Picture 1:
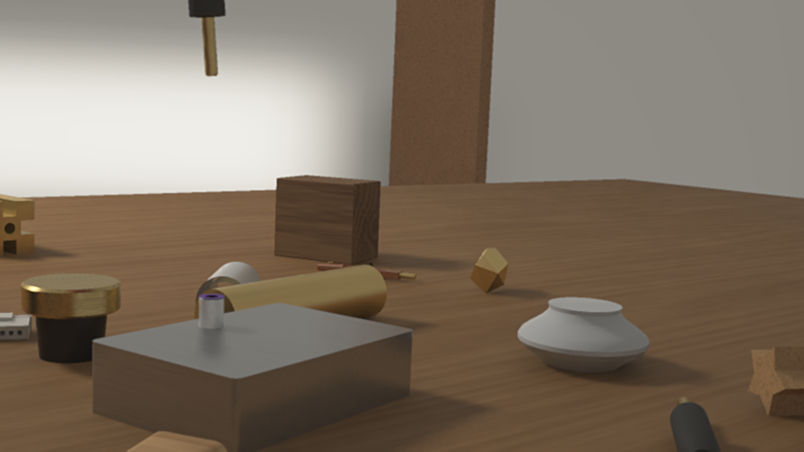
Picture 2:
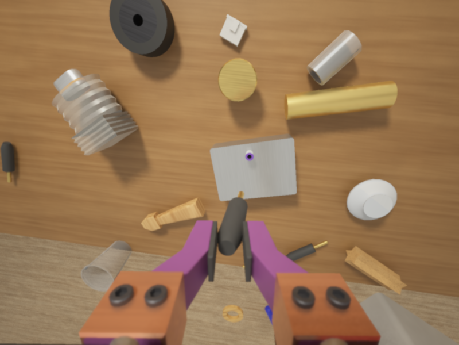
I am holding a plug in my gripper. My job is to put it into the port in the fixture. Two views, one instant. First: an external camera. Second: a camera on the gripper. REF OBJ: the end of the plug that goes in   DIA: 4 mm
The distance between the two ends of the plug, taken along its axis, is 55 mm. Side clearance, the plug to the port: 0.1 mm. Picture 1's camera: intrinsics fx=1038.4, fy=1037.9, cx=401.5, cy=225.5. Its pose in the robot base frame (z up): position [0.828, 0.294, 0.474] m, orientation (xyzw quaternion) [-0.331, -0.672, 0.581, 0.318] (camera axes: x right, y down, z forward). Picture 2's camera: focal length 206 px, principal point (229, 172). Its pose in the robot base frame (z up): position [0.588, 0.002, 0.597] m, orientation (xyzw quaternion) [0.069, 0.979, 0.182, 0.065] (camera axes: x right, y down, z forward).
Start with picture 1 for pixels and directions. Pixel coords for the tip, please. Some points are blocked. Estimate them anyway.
(211, 76)

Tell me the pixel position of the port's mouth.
(211, 296)

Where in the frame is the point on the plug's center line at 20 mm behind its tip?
(207, 9)

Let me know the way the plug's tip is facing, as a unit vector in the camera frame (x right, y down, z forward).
[0.05, 0.99, 0.11]

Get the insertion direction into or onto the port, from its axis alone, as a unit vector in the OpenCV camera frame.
[-0.04, 0.99, 0.12]

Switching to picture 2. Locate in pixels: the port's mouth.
(249, 156)

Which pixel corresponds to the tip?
(241, 193)

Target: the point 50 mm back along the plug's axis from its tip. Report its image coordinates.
(228, 240)

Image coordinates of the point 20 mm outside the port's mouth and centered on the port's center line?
(249, 163)

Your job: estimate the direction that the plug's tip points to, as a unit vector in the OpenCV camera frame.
[0.16, -0.29, 0.94]

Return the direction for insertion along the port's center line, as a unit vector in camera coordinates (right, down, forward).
[0.10, -0.37, 0.93]

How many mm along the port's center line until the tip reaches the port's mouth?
69.0 mm

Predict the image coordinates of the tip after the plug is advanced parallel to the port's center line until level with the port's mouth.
(244, 160)

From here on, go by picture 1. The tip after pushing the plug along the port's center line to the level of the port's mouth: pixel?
(207, 299)

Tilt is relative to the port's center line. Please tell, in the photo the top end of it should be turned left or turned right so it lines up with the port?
right

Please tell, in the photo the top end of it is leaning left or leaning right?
left

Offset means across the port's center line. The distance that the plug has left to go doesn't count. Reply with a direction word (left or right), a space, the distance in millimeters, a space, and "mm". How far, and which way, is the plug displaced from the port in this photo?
left 1.4 mm

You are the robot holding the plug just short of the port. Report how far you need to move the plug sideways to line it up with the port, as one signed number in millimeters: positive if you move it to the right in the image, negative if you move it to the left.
+1.4 mm

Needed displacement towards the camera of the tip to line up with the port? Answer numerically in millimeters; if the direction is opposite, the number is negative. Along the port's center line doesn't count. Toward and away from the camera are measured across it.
-5.4

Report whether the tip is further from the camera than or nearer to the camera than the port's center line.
Nearer
